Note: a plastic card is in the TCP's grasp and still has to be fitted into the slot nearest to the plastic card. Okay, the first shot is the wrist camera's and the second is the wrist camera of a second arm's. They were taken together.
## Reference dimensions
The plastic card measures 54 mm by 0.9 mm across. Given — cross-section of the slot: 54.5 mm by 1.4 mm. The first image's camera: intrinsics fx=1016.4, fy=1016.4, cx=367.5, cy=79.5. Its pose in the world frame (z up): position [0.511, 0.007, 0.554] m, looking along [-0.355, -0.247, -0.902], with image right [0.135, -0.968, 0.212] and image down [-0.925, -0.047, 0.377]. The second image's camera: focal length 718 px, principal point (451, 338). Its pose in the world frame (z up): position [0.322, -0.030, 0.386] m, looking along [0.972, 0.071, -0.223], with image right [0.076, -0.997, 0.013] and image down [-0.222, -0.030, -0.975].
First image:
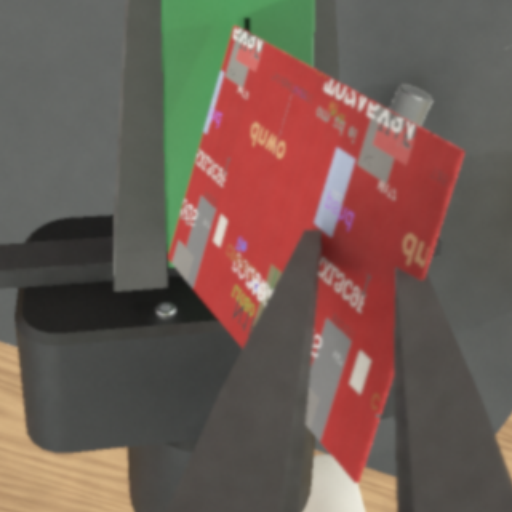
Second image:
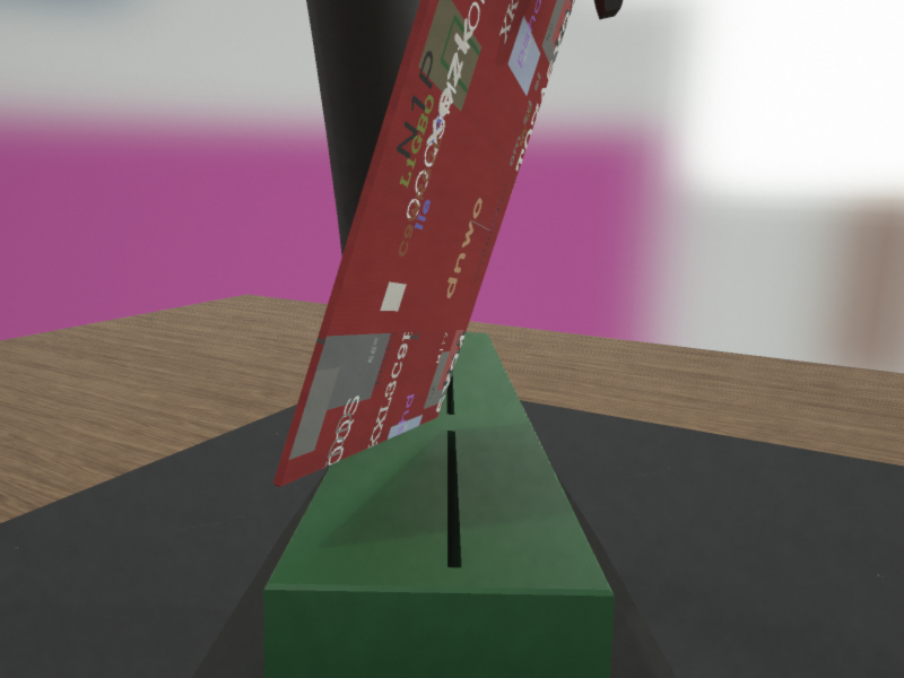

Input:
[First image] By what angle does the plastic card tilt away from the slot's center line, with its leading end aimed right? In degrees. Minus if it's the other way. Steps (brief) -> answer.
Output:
Leading end at (201, 143)
50 mm back along its center line: (302, 229)
If it were straight, that would be at (222, 241)
The difference has a component of 80.0 px right
At about 5.73 px/mm, that's 80.0 / 5.73 = 14.0 mm
Its back end leans asin(14.0 / 50) = 16° that way, so its leading end points left
Answer: -16

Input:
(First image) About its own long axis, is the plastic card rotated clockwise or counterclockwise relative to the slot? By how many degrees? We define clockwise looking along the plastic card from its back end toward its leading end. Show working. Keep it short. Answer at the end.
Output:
Across its leading end, its midline runs from (170, 251) to (233, 31)
Matched to the slot, that would run from (203, 249) to (200, 29)
So it's rolled about 17° clockwise
Answer: Clockwise, 17°

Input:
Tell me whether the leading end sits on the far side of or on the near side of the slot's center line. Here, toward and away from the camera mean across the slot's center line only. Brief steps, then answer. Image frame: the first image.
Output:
The first image: leading end at (201, 143), slot at (246, 134)
The second image: leading end at (376, 443), slot at (452, 480)
Let g be the gap along the axis, d the offset away from the first image's camera, and s the offset to the right in the first image
s ≈ -10.1 mm
In the first image it looks -1.5 mm out along the axis: 0.35 g + 0.93 d + 0.06 s = -1.5
In the second image it looks 4.8 mm out along the axis: 0.95 g - 0.3 d + 0.08 s = 4.8
Solving: g = 5.0 mm, d = -2.8 mm
Answer: Near side

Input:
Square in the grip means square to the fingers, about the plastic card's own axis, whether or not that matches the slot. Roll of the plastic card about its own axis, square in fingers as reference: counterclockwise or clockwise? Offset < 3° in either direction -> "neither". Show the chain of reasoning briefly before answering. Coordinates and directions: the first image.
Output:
Across its leading end, its midline runs from (170, 251) to (233, 31)
Square in the fingers, that would run from (202, 249) to (200, 29)
So it's rolled about 17° clockwise
Answer: Clockwise

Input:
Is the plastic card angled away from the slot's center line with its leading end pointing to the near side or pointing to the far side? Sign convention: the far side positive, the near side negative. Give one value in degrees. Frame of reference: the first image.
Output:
-4
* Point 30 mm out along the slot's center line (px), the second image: (457, 261)
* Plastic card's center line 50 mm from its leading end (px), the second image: (491, 84)
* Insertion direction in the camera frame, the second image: [-0.02, 0.99, 0.12]
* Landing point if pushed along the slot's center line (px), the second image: (376, 478)
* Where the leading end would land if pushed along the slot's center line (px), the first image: (200, 135)

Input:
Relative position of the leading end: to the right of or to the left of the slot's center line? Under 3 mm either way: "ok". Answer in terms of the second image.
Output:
Left

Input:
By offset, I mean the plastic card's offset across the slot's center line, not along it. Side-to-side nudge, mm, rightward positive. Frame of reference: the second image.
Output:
10.5 mm
